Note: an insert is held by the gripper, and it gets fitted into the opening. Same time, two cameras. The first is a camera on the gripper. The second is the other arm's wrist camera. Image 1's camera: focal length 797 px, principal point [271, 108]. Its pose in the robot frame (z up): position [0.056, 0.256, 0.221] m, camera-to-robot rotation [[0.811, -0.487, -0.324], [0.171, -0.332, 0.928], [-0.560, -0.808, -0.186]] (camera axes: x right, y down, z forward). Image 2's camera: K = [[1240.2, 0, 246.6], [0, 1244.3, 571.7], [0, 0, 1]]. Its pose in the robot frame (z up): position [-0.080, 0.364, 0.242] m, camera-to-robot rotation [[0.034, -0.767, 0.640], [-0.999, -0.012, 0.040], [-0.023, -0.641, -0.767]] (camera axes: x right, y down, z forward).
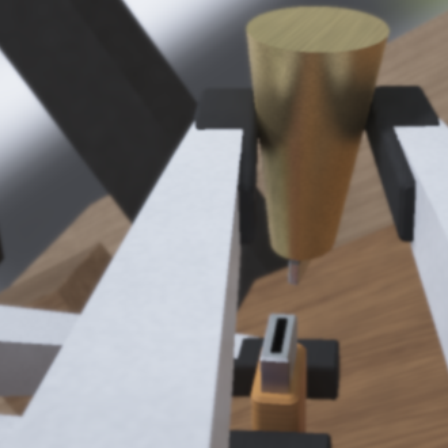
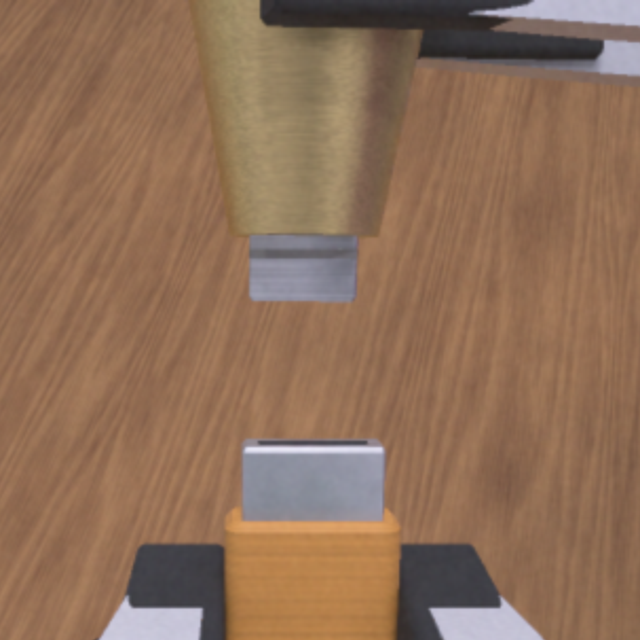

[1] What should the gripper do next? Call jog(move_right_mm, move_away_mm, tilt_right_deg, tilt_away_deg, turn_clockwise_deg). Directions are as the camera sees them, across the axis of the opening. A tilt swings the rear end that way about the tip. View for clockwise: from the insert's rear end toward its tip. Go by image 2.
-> jog(1.0, -3.4, 0, -4, -11)

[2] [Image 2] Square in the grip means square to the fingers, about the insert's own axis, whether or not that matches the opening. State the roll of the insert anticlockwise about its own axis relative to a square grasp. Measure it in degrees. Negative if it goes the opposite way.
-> -18

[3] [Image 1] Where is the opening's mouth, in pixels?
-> [279, 335]

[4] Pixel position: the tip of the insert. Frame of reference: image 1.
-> [301, 269]

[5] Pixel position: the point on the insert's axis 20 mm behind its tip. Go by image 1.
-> [309, 152]

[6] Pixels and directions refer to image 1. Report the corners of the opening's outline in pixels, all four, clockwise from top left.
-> [277, 317], [288, 318], [281, 354], [269, 353]

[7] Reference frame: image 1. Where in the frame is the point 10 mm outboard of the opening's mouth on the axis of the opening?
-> [278, 280]

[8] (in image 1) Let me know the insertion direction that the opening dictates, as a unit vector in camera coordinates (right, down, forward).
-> [0.02, 0.94, 0.33]

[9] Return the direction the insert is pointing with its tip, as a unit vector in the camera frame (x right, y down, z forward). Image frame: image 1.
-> [-0.05, 0.94, 0.35]

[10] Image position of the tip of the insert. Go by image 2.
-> [302, 301]

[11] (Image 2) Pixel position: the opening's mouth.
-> [312, 442]

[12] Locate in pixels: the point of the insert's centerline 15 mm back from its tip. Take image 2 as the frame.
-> [306, 118]

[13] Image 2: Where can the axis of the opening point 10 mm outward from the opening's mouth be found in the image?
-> [314, 325]

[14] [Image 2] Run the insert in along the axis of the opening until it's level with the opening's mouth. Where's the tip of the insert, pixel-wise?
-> [301, 435]

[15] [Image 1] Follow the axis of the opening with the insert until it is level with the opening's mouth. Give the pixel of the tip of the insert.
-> [301, 333]

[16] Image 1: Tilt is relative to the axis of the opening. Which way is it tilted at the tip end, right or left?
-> left

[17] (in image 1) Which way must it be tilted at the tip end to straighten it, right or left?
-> right

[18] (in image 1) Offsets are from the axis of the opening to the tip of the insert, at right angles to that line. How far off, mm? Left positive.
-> -3.6 mm

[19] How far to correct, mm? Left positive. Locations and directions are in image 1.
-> 3.6 mm
